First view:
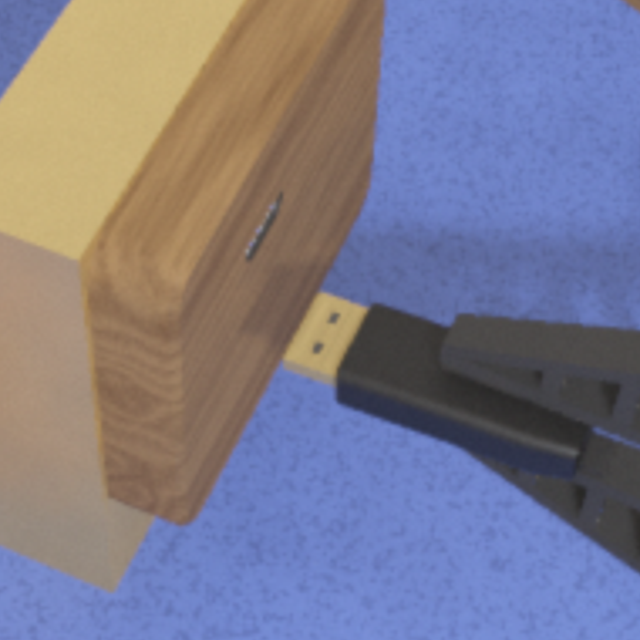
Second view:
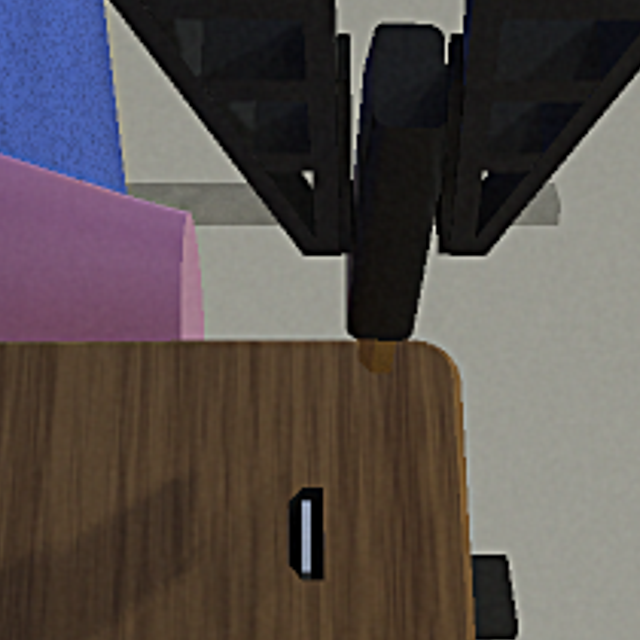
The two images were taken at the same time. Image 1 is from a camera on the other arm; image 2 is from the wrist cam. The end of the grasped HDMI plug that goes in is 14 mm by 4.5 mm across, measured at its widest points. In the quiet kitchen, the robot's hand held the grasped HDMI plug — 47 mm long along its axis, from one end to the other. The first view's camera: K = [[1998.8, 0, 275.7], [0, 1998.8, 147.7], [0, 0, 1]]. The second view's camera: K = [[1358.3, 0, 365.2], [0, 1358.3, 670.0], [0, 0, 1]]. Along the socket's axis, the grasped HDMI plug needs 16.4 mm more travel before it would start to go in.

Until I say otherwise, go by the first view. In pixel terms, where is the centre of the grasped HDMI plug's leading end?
(300, 332)

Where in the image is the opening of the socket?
(264, 228)

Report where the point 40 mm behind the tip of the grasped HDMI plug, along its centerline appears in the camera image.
(545, 418)

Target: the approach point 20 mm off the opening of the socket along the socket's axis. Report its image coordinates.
(375, 269)

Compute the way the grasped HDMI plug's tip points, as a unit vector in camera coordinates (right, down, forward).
[-0.91, -0.29, 0.29]

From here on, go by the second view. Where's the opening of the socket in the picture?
(306, 533)

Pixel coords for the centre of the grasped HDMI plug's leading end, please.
(373, 330)

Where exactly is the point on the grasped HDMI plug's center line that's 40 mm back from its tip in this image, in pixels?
(403, 120)

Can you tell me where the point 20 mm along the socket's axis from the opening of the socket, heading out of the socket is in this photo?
(304, 466)

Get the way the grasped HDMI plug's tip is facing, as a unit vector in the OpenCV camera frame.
[-0.08, 0.34, 0.94]

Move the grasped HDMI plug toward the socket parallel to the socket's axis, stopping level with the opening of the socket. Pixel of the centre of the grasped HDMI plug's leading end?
(370, 393)

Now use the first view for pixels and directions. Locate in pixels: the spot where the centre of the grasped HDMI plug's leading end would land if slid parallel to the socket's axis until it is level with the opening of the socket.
(205, 296)

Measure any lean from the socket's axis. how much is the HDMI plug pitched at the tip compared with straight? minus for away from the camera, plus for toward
-2°

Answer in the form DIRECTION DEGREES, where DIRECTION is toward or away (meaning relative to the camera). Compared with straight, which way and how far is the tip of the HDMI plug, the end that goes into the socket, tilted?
away 2

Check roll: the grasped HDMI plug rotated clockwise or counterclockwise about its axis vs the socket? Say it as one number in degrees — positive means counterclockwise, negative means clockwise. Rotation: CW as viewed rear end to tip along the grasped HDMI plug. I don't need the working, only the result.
-1

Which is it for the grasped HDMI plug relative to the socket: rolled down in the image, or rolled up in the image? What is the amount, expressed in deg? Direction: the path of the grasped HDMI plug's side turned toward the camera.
Up, 1 deg

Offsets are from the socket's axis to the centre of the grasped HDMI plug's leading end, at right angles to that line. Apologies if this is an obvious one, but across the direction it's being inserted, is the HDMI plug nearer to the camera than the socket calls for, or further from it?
nearer

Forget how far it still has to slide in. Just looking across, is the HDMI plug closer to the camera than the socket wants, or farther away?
closer

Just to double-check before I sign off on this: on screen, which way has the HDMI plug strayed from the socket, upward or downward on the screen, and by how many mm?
Downward, 13.7 mm

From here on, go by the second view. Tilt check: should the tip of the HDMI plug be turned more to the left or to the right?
right

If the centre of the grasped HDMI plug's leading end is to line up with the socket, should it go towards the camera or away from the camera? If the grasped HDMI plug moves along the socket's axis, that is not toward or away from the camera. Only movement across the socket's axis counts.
Towards

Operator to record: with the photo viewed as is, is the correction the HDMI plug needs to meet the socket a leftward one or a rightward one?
Leftward

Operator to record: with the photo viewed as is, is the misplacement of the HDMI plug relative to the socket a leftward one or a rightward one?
Rightward
